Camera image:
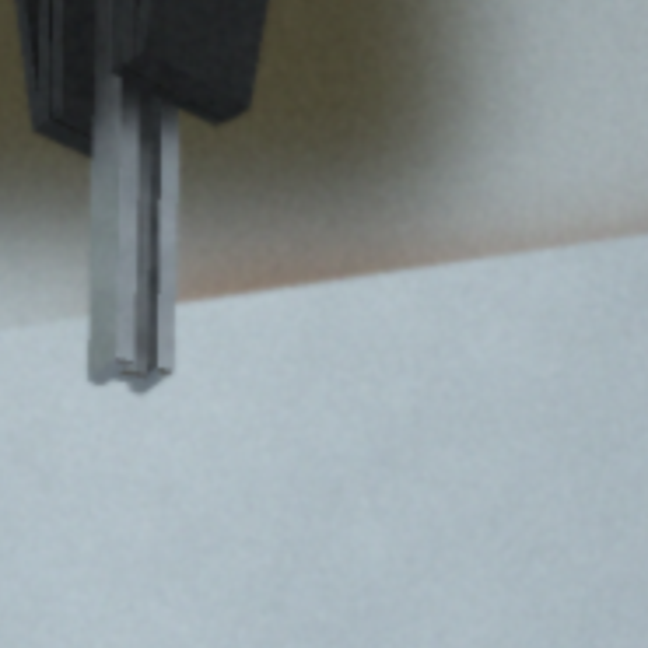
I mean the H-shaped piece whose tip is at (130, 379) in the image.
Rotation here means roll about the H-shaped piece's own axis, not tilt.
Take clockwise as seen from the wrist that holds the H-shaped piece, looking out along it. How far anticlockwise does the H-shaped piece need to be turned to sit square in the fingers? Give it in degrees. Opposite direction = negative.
13

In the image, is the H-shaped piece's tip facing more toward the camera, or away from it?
Toward
